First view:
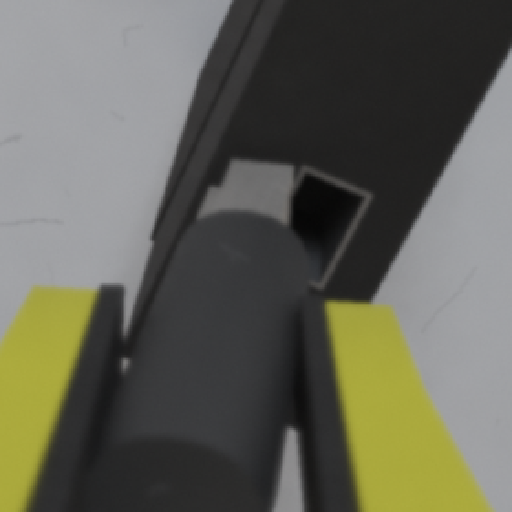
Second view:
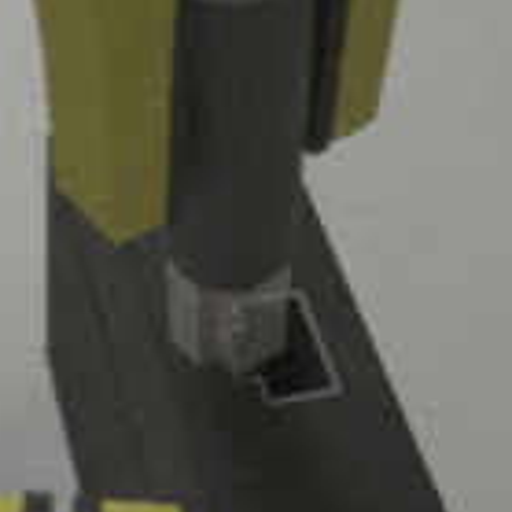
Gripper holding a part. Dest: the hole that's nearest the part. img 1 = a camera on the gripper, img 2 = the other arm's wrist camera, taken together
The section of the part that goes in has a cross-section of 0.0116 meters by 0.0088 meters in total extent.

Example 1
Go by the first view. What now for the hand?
Tilt the part's rear end 3° to the right and 6° further from the camera, pivoting on its leading end. Roll it 21° clockwise, as seen from its rear end. Move the part 6 mm to the right and 3 mm further from the camera. Then slide it straight in.
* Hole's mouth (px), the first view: (312, 228)
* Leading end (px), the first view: (259, 212)
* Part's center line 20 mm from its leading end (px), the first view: (235, 299)
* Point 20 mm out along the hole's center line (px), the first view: (308, 334)
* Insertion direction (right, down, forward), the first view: [0.11, -0.32, 0.94]
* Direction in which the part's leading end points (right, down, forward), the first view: [0.16, -0.22, 0.96]
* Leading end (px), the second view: (226, 328)
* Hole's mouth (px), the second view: (284, 346)
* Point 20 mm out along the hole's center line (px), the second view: (313, 237)
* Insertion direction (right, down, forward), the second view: [-0.01, 0.64, 0.77]
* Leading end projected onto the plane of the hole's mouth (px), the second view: (222, 347)
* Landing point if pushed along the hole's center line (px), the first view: (262, 195)

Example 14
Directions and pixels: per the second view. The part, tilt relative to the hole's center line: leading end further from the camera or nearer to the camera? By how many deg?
Nearer, 1°

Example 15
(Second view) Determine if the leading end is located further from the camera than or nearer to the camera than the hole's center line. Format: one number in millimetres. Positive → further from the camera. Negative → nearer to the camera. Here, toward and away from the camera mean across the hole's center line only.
-2

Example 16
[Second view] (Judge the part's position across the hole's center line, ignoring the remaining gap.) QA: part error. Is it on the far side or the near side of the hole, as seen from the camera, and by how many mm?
Near side, 2 mm
